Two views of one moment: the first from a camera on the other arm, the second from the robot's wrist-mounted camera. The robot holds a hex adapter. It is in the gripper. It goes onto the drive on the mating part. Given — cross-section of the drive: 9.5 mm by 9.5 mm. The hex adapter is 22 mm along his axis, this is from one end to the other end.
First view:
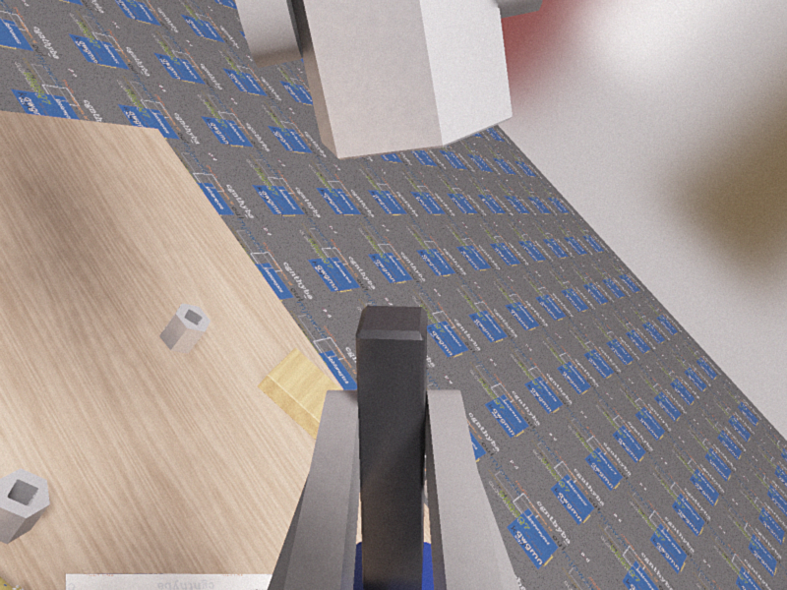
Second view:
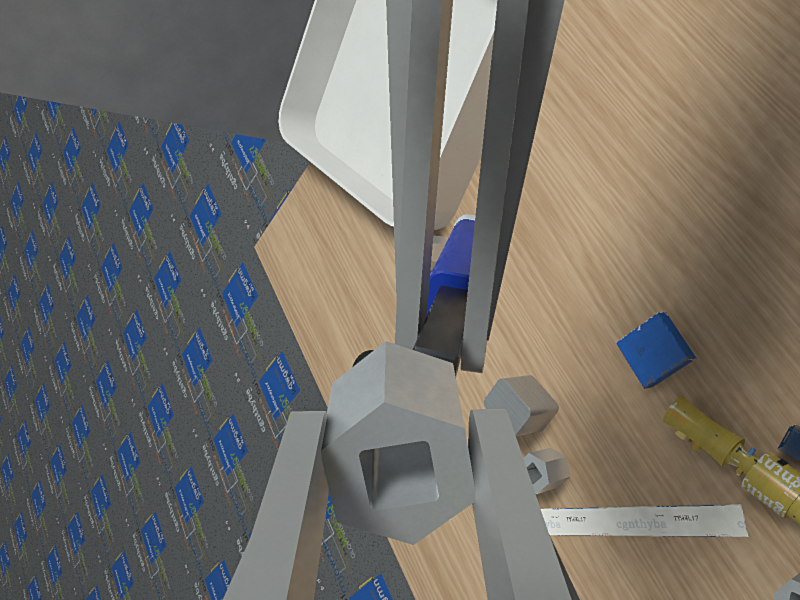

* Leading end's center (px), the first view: [413, 132]
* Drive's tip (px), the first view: [392, 317]
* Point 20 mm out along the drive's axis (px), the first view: [391, 177]
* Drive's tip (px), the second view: [431, 373]
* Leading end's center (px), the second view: [398, 403]
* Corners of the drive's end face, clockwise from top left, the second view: [415, 351], [454, 359], [447, 394], [409, 386]
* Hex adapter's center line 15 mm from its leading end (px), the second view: [399, 449]
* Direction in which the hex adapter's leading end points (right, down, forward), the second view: [-0.01, -0.33, 0.95]
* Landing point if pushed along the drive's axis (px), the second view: [421, 347]
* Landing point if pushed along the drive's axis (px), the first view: [412, 335]
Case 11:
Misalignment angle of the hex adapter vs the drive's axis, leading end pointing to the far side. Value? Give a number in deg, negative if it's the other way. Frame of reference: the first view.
-0.8
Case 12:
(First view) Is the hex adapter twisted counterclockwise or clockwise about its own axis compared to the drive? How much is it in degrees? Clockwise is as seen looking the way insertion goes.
Counterclockwise, 18.4 deg
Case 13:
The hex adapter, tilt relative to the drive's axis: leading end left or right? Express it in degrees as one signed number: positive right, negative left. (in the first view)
10.3
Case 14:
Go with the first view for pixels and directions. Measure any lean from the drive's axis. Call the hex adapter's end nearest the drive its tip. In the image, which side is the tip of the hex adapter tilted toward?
Right
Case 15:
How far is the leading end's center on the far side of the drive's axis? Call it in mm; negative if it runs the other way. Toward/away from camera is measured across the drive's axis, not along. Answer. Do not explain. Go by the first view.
-5.3
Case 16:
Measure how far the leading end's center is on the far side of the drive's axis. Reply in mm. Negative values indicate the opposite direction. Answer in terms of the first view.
-5.3
